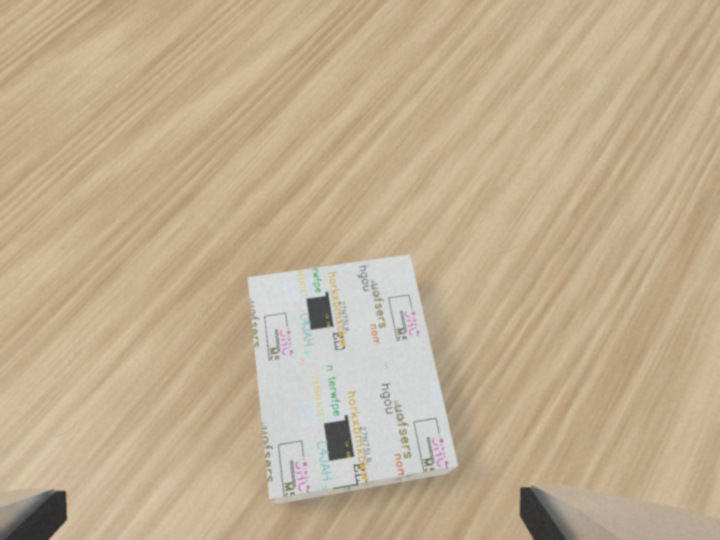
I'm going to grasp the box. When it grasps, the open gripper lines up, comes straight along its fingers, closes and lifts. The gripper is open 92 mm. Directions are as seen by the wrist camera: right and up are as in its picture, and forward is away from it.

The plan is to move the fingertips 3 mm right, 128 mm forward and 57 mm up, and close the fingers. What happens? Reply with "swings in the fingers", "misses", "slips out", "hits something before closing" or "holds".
misses

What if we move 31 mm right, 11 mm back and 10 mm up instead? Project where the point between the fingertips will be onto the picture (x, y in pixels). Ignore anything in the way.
(453, 473)

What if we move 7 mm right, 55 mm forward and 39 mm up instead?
(338, 299)

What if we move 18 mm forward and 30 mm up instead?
(304, 345)
